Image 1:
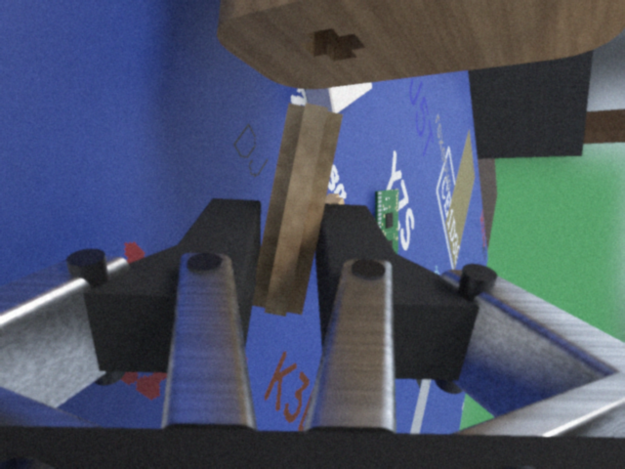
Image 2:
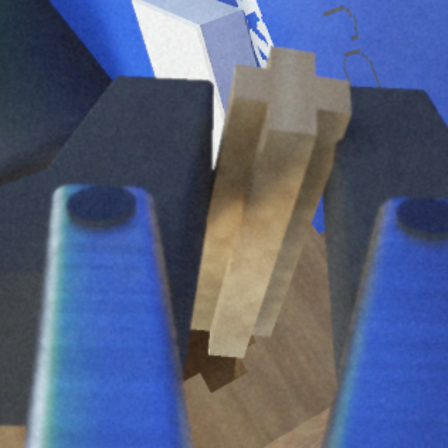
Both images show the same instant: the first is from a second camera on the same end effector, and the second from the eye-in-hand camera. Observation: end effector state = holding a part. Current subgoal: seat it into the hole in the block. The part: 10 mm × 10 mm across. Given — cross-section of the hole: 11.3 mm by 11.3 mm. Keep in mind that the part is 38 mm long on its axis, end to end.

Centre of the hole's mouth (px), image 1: (332,45)
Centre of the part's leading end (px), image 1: (315,110)
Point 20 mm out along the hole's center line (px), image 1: (323,149)
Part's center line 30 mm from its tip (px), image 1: (284,268)
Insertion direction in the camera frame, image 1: [0.09, -0.99, 0.06]
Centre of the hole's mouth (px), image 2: (208,345)
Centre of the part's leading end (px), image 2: (228,317)
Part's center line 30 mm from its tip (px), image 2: (276,147)
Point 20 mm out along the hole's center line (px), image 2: (211,279)
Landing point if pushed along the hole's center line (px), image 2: (224,357)
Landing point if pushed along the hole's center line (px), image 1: (322,40)
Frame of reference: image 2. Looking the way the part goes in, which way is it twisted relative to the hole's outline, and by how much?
Clockwise, 33°
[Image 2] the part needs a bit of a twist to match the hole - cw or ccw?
ccw
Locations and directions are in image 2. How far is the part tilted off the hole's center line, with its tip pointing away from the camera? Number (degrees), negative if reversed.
-8
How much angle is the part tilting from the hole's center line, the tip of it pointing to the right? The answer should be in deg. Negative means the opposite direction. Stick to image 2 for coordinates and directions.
-6
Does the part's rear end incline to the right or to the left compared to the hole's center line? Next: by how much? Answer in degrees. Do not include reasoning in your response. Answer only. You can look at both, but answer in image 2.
Right, 6°
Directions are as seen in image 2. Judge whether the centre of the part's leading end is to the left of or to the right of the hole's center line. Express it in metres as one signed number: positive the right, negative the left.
0.002
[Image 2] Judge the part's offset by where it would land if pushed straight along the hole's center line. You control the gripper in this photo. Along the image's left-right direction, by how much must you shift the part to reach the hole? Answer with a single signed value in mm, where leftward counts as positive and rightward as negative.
+2 mm
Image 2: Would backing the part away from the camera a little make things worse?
No
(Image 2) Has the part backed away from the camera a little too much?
No
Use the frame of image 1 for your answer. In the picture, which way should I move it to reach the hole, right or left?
right
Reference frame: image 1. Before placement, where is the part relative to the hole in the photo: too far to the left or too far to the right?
It's too far to the left.
